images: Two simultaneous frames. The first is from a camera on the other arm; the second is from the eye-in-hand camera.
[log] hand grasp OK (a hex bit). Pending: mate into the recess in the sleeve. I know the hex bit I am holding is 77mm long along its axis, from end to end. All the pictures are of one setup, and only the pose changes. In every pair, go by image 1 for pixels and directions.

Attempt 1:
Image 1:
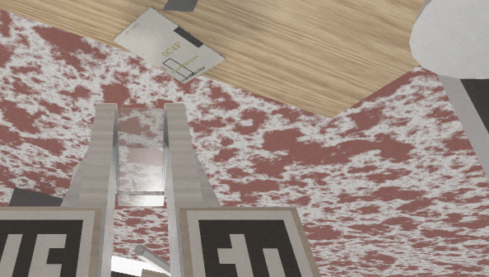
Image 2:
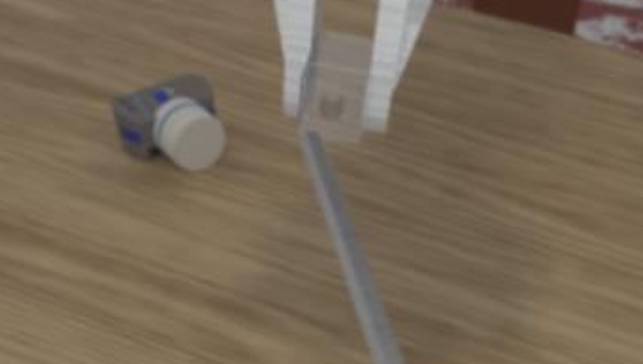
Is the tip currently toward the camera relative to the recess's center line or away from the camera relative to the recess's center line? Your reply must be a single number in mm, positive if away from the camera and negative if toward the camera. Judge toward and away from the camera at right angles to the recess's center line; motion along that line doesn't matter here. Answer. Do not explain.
-5.6

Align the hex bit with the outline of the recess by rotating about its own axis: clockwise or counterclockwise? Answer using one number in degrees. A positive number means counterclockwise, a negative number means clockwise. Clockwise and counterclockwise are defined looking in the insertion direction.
-4

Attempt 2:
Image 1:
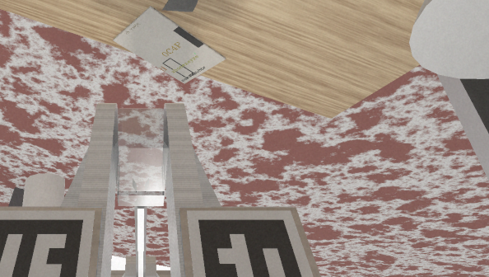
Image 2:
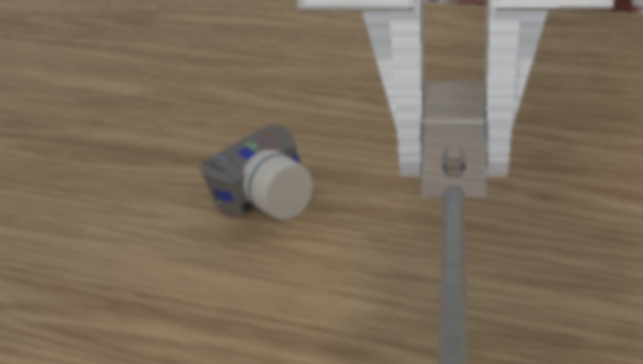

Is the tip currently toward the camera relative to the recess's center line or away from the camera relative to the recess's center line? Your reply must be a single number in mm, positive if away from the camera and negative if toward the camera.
0.0

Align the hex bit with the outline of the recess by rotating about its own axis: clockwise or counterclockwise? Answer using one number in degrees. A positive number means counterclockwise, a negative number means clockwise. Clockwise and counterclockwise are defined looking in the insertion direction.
0

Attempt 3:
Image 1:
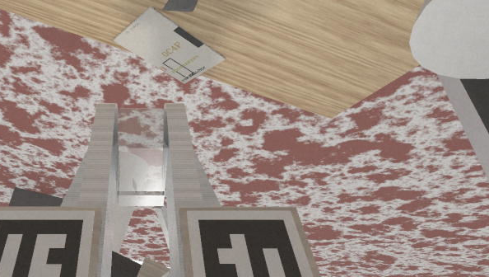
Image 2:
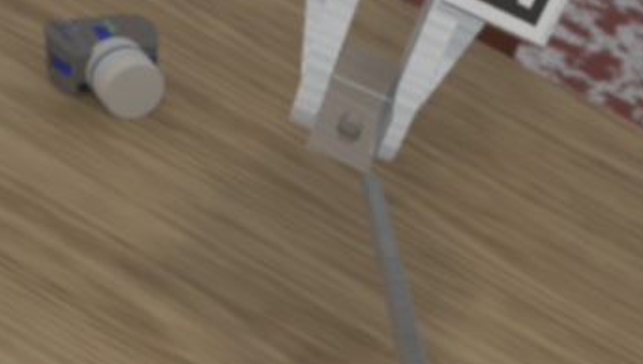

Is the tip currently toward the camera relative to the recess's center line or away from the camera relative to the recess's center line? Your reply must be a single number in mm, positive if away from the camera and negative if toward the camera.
1.3

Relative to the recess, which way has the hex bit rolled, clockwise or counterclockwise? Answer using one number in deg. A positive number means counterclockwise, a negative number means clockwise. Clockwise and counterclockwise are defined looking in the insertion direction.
18
